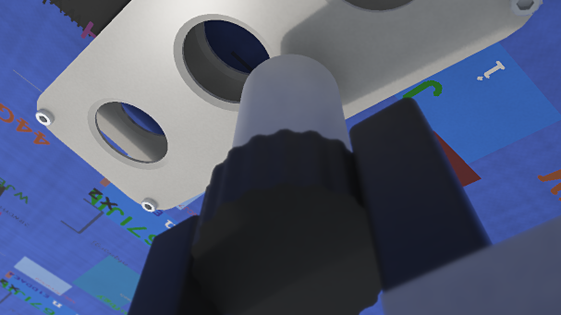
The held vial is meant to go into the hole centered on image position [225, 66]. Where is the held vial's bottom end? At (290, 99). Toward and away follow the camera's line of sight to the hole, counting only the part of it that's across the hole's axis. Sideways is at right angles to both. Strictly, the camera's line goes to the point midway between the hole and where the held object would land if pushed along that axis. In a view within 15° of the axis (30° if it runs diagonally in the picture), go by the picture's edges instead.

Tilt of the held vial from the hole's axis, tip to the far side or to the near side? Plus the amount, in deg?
18° to the far side

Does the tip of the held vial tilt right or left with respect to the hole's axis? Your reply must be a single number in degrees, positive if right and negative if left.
-9
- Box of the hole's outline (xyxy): [180, 21, 271, 105]
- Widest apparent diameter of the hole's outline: 99 px
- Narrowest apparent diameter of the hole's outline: 74 px
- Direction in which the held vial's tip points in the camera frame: [0.00, -0.53, 0.85]
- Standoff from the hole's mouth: 7.9 mm
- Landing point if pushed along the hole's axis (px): (299, 81)
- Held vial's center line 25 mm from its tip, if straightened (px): (257, 170)
